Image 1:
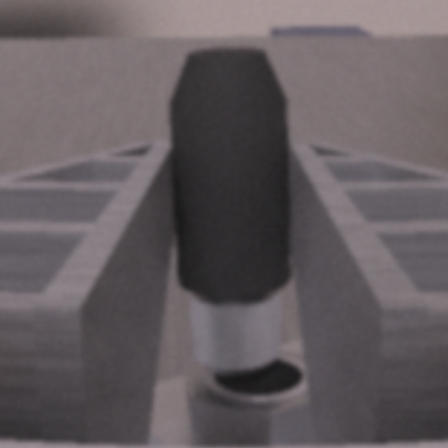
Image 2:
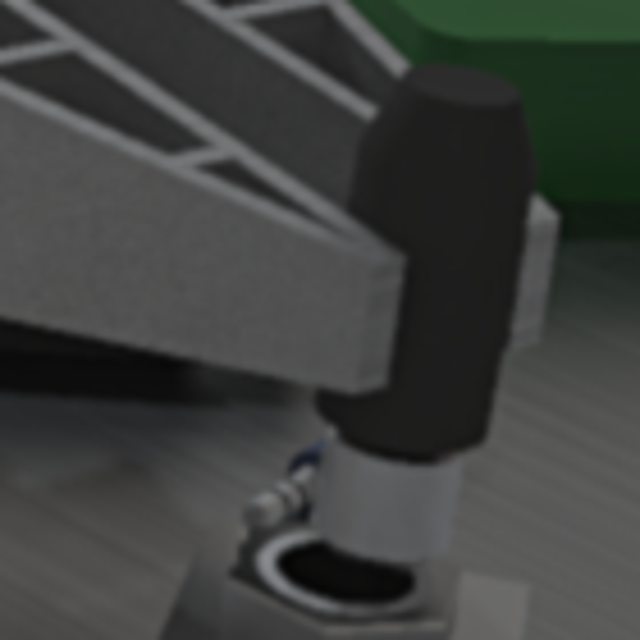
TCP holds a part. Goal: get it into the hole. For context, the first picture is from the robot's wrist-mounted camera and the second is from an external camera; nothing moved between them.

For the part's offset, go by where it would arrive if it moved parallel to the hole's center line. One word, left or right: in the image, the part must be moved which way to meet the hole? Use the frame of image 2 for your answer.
left
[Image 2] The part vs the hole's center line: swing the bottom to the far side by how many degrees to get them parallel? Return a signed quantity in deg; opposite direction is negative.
1
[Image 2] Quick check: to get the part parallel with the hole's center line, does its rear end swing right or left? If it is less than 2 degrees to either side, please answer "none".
none
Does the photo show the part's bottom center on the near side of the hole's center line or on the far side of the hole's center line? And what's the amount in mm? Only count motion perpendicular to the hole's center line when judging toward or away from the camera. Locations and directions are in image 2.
far side, 2.1 mm
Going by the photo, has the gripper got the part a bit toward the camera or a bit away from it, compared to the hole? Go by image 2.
A bit away from the camera, 2.1 mm.
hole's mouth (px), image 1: [258, 375]
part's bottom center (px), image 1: [237, 362]
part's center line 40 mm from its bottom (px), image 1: [228, 106]
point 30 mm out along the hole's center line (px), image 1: [260, 188]
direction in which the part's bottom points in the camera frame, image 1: [0.03, 0.99, 0.12]
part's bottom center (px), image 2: [376, 548]
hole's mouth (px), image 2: [345, 572]
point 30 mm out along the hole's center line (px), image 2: [388, 285]
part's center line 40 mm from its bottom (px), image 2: [446, 162]
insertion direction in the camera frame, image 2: [-0.11, 0.94, 0.31]
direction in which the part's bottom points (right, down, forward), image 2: [-0.14, 0.95, 0.29]
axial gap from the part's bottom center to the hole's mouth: 2.0 mm
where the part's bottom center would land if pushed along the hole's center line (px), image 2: [373, 567]
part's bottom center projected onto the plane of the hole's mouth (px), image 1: [237, 374]
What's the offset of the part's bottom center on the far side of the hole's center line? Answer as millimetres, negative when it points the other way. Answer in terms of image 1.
0.5
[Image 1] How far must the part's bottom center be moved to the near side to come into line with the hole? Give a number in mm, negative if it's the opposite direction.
0.5
